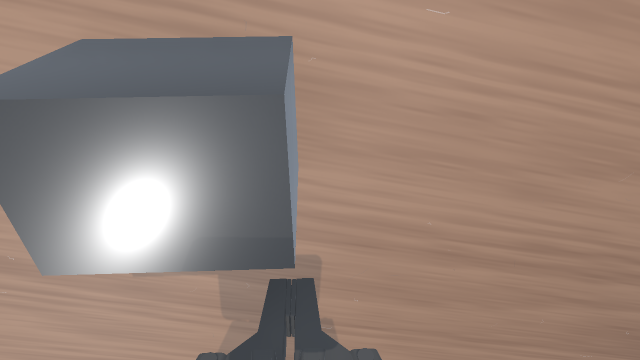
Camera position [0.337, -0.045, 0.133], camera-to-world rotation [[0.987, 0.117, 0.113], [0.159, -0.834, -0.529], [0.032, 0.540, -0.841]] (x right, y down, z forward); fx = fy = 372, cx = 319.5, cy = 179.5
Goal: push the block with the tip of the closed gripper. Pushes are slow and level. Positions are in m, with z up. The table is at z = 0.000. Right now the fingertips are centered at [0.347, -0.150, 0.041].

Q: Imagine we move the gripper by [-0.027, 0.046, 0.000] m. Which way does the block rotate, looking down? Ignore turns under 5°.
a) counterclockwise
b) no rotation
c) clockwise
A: a
